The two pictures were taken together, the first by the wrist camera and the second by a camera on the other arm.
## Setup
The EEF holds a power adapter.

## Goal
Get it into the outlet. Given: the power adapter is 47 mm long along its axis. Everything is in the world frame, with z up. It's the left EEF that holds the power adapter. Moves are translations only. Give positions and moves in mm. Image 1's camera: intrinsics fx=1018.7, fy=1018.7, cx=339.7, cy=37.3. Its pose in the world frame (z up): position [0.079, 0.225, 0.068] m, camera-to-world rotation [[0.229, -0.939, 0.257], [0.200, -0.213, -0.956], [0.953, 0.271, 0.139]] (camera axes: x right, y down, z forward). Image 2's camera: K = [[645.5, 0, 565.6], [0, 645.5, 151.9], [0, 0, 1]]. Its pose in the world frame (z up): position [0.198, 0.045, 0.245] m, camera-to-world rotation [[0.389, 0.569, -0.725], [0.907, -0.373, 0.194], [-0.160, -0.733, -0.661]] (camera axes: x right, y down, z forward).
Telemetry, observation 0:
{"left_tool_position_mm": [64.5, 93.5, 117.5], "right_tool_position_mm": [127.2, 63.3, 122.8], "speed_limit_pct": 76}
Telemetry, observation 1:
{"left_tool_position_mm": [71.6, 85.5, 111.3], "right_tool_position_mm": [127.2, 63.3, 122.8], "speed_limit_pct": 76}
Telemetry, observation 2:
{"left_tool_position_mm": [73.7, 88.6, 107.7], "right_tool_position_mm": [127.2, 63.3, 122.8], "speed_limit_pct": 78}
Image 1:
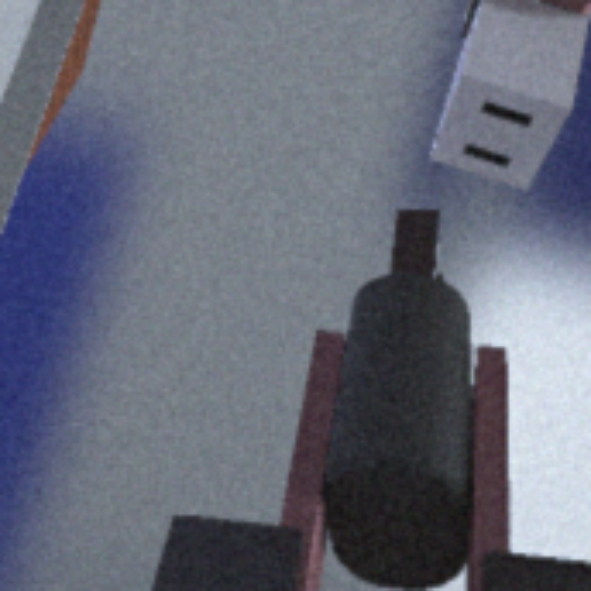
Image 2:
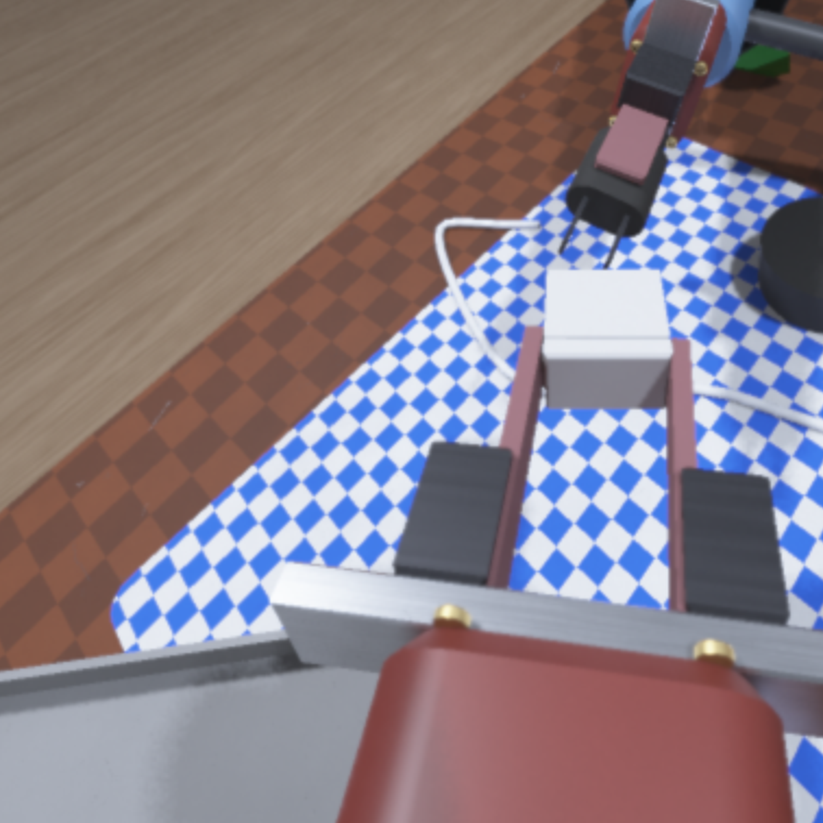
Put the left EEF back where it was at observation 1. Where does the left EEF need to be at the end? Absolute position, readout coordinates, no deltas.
[71.6, 85.5, 111.3]
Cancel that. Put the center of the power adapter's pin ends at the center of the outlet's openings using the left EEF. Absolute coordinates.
[93.8, 85.7, 117.0]
